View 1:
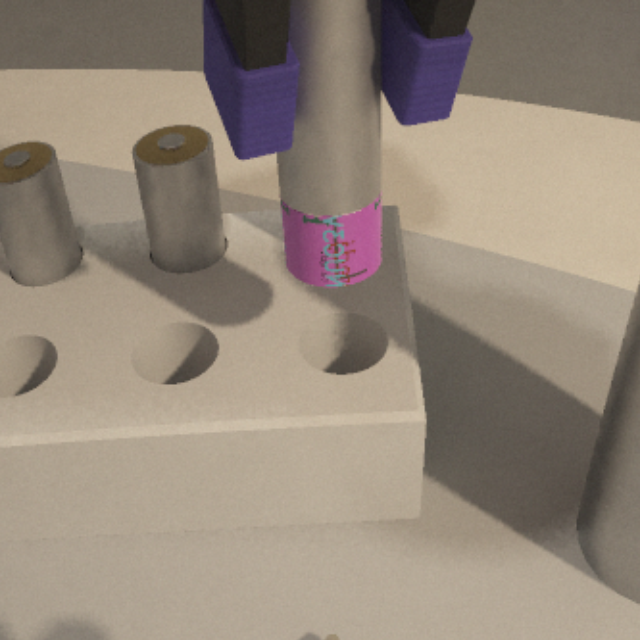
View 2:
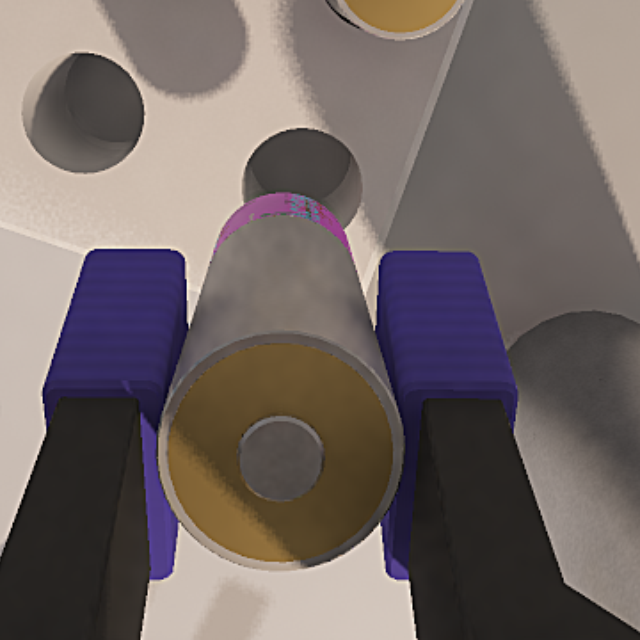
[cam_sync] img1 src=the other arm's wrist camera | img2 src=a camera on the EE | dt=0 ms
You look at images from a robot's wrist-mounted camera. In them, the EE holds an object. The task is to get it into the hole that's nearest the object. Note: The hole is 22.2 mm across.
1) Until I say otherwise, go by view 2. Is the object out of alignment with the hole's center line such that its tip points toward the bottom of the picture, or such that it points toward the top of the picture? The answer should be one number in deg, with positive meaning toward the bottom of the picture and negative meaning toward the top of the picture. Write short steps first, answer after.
Tip at [282, 260]
50 mm back along its center line: [281, 372]
If it were straight, that would be at [279, 394]
The difference has a component of 21.8 px toward the top of the picture
At about 9.23 px/mm, that's 21.8 / 9.23 = 2.4 mm
Its tail end leans asin(2.4 / 50) = 3° that way, so its tip points toward the bottom of the picture
Answer: 3
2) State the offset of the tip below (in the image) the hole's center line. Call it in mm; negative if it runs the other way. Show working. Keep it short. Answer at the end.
Tip at [282, 260], hole at [302, 187]
Gap along the axis ≈ 30.9 mm
Pushed straight in, it lands at [283, 213]
Its miss has a component of 25.5 px toward the bottom of the picture
Scale that way ≈ 5.34 px/mm
Offset = 25.5 / 5.34 = 4.8 mm
Answer: 4.8
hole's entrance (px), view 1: [343, 342]
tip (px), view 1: [333, 259]
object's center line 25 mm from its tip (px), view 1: [329, 161]
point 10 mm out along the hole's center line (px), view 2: [302, 199]
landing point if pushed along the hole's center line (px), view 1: [337, 358]
